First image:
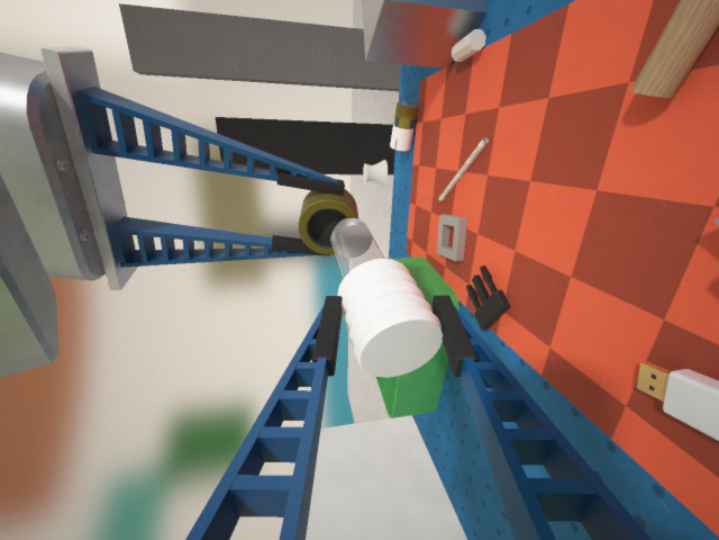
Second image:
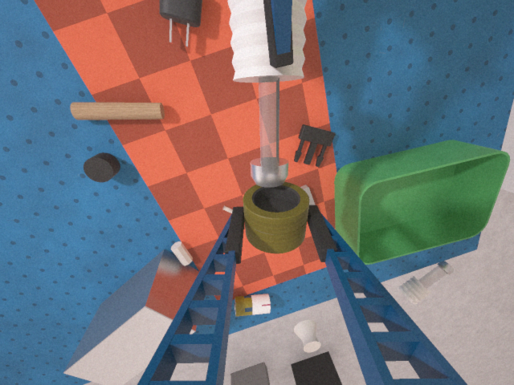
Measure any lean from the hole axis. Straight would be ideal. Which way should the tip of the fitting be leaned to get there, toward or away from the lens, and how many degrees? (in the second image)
Away from the lens, 11.1°
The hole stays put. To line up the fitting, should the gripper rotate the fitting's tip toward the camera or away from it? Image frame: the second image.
Rotate the tip 11.1° away from the camera.
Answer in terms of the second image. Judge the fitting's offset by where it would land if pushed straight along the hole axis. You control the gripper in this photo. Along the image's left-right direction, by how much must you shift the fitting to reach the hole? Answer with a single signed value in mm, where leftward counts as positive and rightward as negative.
-3 mm
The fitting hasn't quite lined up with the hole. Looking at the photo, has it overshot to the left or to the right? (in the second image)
It has overshot to the left.
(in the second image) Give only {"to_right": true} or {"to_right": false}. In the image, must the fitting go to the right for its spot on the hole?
{"to_right": true}
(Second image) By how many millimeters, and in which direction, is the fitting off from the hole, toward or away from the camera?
10 mm away from the camera
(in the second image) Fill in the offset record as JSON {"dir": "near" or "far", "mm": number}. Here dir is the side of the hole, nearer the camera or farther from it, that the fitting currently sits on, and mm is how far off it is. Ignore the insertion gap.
{"dir": "far", "mm": 10}
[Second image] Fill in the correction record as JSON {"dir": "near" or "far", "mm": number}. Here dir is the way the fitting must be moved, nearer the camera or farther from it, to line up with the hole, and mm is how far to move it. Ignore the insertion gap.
{"dir": "near", "mm": 10}
